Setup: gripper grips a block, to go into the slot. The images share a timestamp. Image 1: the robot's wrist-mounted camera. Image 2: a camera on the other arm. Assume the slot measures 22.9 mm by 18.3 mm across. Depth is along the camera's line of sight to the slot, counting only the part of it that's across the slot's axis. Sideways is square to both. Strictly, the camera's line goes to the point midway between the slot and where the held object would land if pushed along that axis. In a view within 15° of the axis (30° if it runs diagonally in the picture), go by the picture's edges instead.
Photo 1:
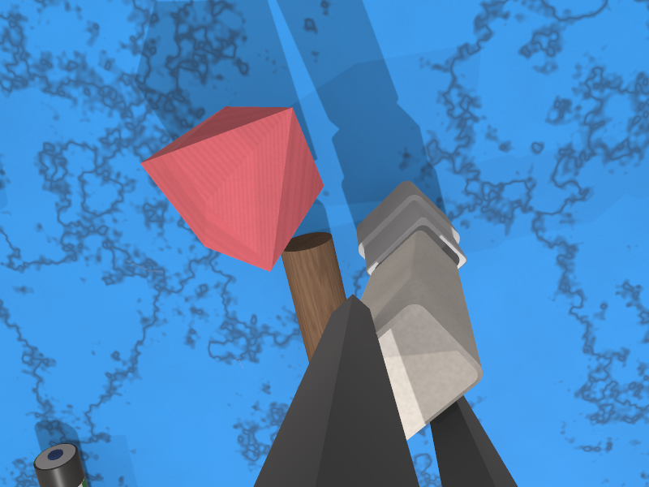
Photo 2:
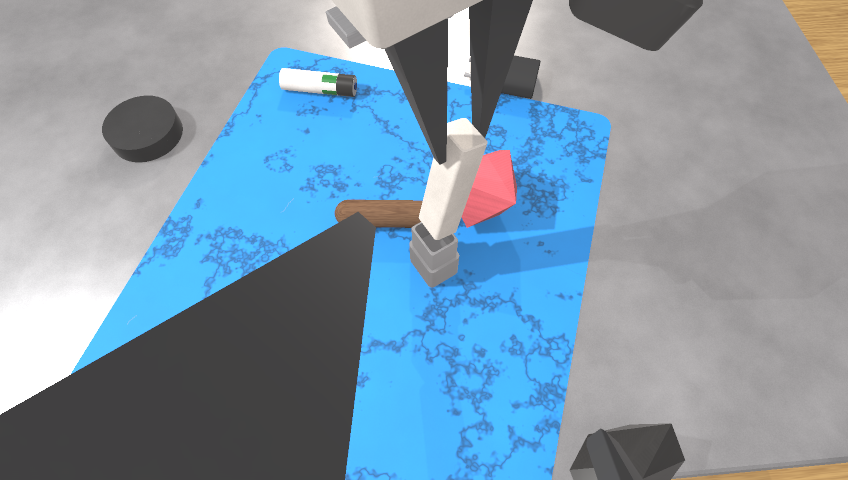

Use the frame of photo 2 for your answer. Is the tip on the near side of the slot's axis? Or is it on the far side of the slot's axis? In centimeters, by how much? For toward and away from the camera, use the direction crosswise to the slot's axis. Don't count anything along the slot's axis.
Far side, 0.18 cm
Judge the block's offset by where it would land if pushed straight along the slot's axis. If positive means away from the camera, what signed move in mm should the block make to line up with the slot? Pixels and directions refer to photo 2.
-1.8 mm
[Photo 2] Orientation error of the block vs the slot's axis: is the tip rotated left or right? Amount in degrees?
Left, 9°
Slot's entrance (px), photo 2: (434,233)
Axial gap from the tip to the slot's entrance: 0.86 cm
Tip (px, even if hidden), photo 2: (437,224)
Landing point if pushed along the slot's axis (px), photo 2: (437,231)
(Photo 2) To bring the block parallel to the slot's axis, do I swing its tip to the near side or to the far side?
Far side
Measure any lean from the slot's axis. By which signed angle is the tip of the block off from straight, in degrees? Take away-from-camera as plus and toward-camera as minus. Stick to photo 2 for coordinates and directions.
-7°
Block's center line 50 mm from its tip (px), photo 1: (408,324)
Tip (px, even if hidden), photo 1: (413,272)
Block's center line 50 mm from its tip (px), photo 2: (453,171)
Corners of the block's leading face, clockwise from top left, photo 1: (371,275), (420,230), (456,268), (407,311)
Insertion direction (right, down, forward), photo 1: [0.03, -0.31, 0.95]
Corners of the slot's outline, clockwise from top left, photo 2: (413,227), (436,214), (456,239), (432,253)
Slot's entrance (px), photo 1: (416,265)
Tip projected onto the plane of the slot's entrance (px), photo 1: (410,262)
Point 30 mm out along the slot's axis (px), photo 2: (435,208)
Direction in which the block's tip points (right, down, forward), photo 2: [-0.16, 0.57, 0.80]
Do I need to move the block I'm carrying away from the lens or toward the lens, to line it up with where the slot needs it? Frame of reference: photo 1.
I need to move it away from the lens.
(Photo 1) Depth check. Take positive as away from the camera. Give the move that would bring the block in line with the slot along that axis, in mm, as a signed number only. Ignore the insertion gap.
+1.9
